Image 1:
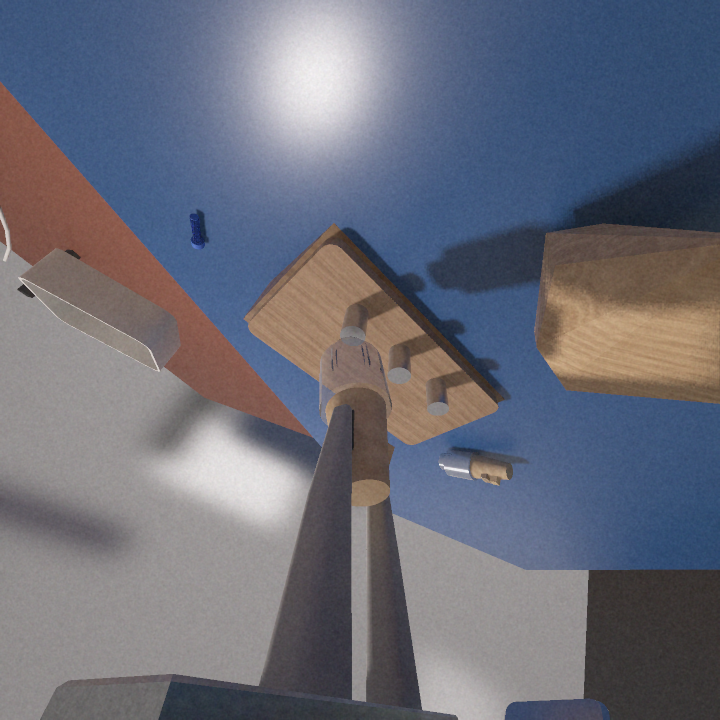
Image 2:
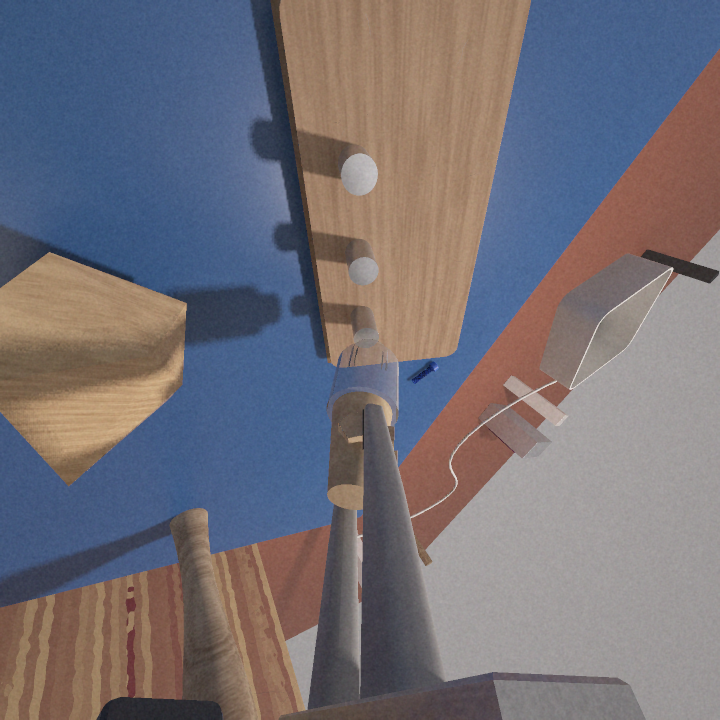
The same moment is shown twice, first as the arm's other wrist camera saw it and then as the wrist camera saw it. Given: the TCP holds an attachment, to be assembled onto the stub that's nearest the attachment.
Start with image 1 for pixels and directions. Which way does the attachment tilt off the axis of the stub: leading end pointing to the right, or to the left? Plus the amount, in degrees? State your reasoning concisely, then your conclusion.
Leading end at (349, 352)
50 mm back along its center line: (358, 435)
If it were straight, that would be at (331, 443)
The difference has a component of 24.9 px to the right
At about 2.82 px/mm, that's 24.9 / 2.82 = 8.8 mm
Its rear end leans asin(8.8 / 50) = 10° that way, so its leading end points to the left
Answer: left, 10°
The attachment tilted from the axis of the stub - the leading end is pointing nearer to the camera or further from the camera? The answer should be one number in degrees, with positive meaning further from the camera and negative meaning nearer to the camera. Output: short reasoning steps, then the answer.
If it were straight, the attachment would be seen about 42° from end-on
It's seen about 36° from end-on
Its rear end leans 42 - 36 = 6° nearer to the camera, so its leading end points further from the camera
Answer: 6
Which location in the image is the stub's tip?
(352, 336)
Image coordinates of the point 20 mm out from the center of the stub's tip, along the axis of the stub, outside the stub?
(347, 363)
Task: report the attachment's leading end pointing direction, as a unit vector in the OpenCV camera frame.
[-0.09, -0.60, 0.79]
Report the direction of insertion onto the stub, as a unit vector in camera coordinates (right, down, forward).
[0.10, -0.67, 0.73]
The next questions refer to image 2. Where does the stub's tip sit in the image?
(366, 338)
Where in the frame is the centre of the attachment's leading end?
(369, 353)
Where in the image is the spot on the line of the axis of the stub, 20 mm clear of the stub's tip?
(371, 365)
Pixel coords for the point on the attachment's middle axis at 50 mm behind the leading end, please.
(358, 439)
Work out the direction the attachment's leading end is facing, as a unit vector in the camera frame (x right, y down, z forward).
[0.10, -0.62, 0.78]
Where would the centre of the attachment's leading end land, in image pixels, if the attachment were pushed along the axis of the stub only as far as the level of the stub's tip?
(366, 338)
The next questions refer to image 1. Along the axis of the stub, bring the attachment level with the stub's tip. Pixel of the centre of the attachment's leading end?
(352, 336)
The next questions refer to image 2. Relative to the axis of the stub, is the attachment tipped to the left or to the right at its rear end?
left
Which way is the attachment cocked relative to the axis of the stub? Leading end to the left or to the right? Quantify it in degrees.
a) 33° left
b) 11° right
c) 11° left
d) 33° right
b
